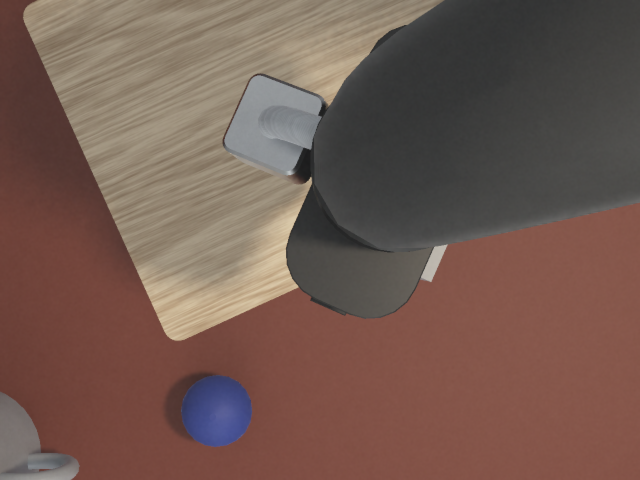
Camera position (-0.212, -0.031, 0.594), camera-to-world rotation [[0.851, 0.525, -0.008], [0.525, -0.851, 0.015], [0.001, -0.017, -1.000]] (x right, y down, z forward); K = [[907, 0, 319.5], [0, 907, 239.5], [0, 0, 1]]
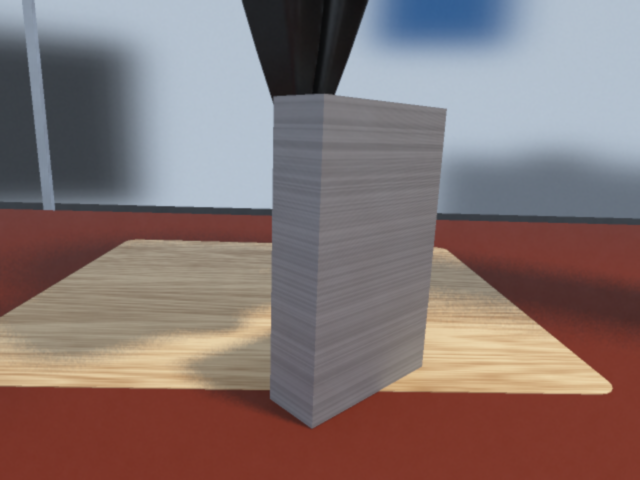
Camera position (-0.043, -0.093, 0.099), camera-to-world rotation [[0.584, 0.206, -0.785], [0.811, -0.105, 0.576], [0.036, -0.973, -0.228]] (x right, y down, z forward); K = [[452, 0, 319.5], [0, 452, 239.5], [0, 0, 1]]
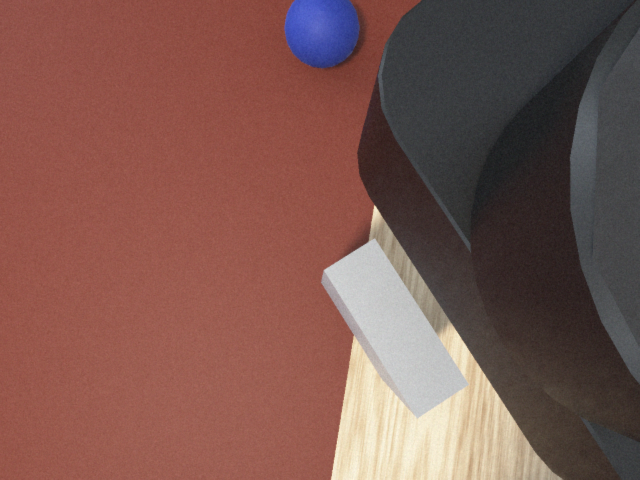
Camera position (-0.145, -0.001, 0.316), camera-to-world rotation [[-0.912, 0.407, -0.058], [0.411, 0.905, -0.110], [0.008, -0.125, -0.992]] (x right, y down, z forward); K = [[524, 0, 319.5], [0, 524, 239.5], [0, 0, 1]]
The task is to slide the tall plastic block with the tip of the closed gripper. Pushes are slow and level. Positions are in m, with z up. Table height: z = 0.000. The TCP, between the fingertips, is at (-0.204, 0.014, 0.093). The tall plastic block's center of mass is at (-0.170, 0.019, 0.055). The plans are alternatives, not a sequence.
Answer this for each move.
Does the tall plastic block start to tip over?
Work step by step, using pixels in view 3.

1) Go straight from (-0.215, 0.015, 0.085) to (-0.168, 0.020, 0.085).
Center of mass: (378, 322)
Path: (475, 273) to (383, 326)
The push is 0.085 m up, and the edge of the base is 0.012 m past the center of mass.
Tipping takes table friction over about 0.1, and most tables have more.
Answer: Yes.

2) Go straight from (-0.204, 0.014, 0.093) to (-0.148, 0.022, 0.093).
Center of mass: (378, 322)
Path: (457, 279) to (343, 352)
The push is 0.093 m up, and the edge of the base is 0.012 m past the center of mass.
Tipping takes table friction over about 0.1, and most tables have more.
Answer: Yes.
